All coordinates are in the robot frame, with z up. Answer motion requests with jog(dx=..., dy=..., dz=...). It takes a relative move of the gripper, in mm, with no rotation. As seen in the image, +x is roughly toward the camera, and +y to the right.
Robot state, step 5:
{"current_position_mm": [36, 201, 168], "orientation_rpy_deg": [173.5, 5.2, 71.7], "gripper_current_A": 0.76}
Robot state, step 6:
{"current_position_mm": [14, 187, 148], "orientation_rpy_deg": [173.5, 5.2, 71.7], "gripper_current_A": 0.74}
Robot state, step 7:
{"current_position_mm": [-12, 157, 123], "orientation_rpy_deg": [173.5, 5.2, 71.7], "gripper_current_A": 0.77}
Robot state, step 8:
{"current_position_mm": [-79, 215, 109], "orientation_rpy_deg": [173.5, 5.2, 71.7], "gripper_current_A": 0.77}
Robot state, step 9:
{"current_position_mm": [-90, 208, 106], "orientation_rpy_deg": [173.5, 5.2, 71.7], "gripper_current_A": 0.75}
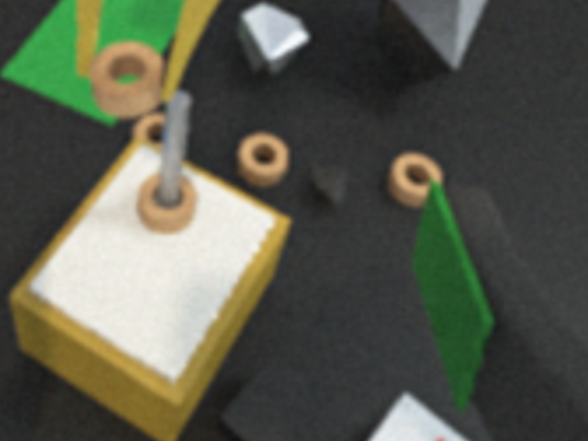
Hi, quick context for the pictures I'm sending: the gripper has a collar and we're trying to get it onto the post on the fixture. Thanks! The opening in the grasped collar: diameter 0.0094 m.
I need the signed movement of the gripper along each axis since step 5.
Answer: [-126, 7, -62]

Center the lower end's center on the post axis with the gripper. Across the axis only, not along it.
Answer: jog(dx=0, dy=13, dz=0)
